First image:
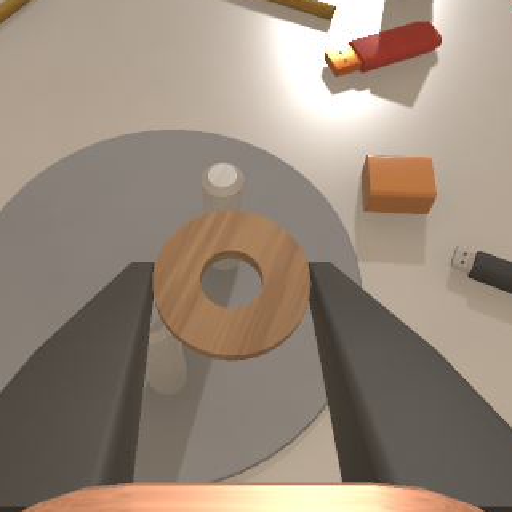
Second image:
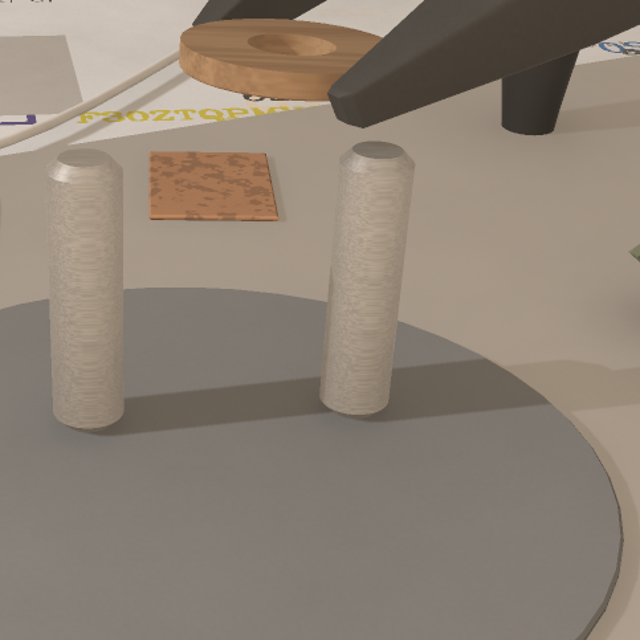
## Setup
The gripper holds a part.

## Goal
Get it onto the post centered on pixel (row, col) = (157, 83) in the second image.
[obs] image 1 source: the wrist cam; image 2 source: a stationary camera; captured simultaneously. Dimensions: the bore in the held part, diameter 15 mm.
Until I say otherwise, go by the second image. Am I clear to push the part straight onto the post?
Not yet. Tilt the part's back end 3° toward the viewer, pivoting on its lower end. Shift the part 33.3 mm to the left and 22.0 mm toward the viewer. Then push it straight on.
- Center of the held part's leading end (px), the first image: [231, 286]
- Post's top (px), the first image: [222, 175]
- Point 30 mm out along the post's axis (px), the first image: [220, 98]
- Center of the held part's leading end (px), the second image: [289, 70]
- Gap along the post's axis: 8.0 mm
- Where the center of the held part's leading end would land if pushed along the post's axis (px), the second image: [286, 116]
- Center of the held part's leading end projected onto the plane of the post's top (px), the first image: [231, 300]
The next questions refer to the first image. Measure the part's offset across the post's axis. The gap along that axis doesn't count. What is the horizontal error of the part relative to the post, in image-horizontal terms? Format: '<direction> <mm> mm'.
right 1.9 mm
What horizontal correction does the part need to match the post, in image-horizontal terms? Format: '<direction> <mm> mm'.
left 1.9 mm
